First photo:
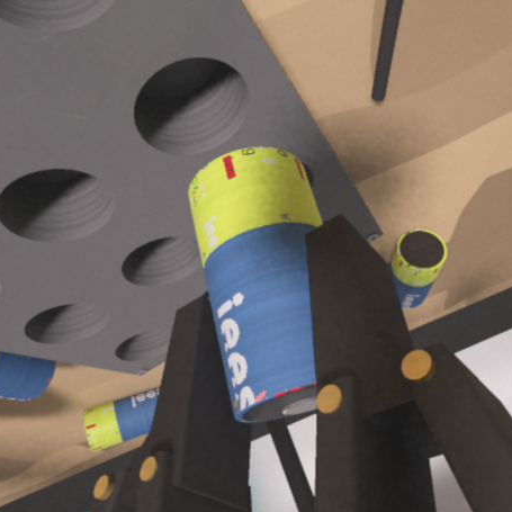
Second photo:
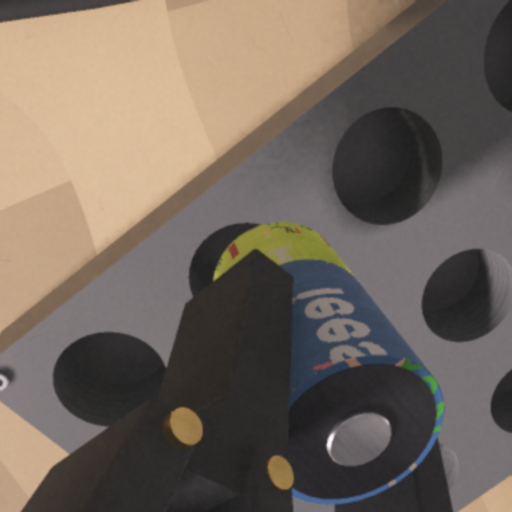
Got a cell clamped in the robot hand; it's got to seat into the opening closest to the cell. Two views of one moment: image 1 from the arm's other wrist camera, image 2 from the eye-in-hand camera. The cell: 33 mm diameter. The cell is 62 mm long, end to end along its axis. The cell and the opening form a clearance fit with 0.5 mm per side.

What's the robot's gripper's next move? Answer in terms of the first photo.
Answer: Swing the cell's rear end 7° right and 3° to the near side, pivoting on its tip. Shift the cell 5.4 mm left and 8.3 mm to the near side. Then slide it straight in.
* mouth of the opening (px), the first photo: (193, 110)
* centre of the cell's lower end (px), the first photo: (247, 186)
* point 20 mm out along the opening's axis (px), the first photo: (214, 159)
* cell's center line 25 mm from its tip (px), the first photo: (268, 264)
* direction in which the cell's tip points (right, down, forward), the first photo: [-0.25, -0.88, 0.41]
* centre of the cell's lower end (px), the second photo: (277, 282)
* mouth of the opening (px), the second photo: (246, 277)
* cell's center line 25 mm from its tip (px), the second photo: (302, 330)
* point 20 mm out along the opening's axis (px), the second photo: (253, 302)
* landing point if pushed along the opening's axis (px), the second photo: (264, 251)
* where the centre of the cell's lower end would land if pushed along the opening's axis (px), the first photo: (219, 123)
